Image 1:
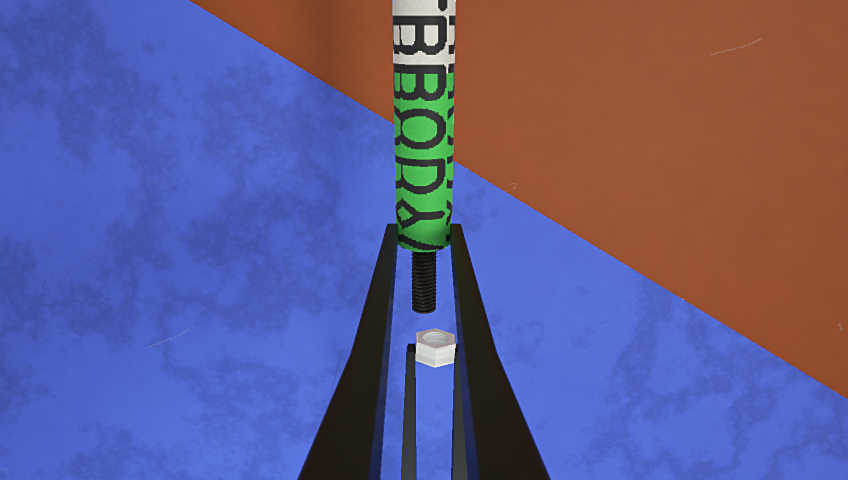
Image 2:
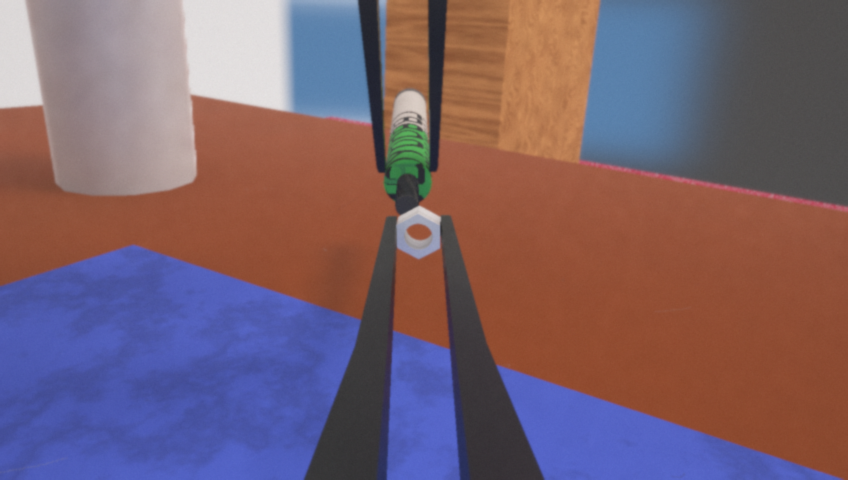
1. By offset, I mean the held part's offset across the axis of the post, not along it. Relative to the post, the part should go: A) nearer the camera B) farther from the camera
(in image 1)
A
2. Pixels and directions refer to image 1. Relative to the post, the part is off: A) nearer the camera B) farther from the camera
B
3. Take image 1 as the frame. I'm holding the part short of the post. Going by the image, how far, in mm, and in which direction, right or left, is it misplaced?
2.9 mm, right
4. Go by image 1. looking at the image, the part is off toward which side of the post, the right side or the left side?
the right side
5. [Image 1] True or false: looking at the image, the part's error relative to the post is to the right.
True
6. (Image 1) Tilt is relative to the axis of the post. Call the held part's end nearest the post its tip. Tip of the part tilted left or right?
Right
